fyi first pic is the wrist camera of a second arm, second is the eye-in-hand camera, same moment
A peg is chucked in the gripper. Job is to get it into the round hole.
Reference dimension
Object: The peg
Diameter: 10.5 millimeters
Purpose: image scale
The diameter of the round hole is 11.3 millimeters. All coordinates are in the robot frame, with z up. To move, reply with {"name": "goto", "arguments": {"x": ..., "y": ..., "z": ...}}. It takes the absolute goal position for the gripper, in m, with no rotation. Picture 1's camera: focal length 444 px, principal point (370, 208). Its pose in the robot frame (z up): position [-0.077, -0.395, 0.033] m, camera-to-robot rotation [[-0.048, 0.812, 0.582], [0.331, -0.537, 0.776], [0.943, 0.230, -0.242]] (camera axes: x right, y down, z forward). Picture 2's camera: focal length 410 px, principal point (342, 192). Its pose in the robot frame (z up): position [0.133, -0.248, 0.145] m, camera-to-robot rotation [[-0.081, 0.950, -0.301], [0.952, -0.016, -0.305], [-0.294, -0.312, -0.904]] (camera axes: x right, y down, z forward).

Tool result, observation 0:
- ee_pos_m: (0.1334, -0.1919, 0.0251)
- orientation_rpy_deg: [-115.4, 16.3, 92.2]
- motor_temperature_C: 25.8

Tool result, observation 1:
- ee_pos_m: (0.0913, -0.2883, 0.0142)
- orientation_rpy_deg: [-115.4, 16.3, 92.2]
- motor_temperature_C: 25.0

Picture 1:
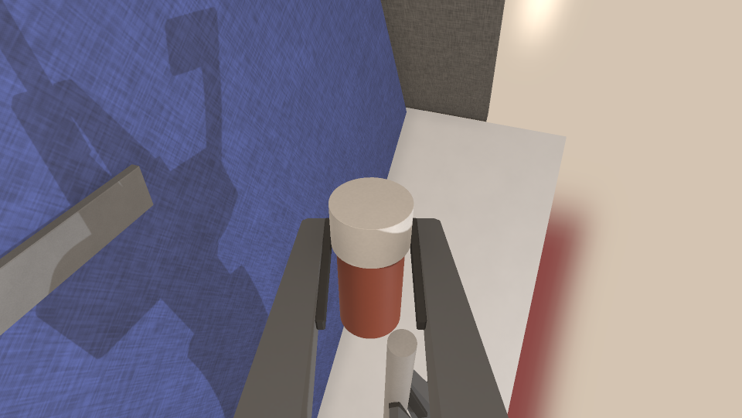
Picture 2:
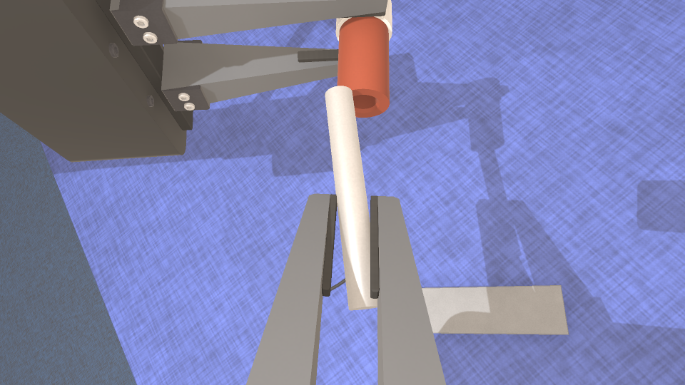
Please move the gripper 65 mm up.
{"name": "goto", "arguments": {"x": 0.0913, "y": -0.2883, "z": 0.0792}}
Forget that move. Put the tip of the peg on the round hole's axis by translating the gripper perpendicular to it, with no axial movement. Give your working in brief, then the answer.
Now at (0.0913, -0.2883, 0.0142)
Move by (-0.0001, 0.0060, -0.0139)
x: 0.0913 - 0.0001 = 0.0912
y: -0.2883 + 0.0060 = -0.2823
z: 0.0142 - 0.0139 = 0.0003
Answer: {"name": "goto", "arguments": {"x": 0.0912, "y": -0.2823, "z": 0.0003}}
